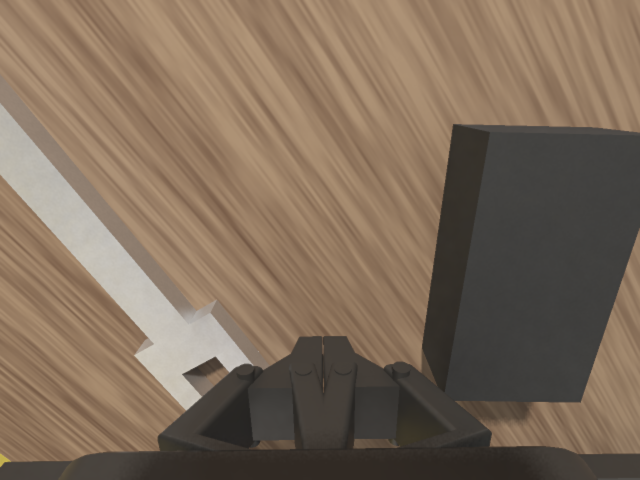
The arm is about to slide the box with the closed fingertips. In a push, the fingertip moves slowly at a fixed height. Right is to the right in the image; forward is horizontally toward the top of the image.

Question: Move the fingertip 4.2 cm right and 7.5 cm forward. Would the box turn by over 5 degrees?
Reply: Yes

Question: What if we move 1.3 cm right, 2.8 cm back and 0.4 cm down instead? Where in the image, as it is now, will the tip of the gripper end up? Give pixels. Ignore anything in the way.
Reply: (360, 418)

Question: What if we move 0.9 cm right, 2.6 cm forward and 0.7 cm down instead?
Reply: (352, 276)
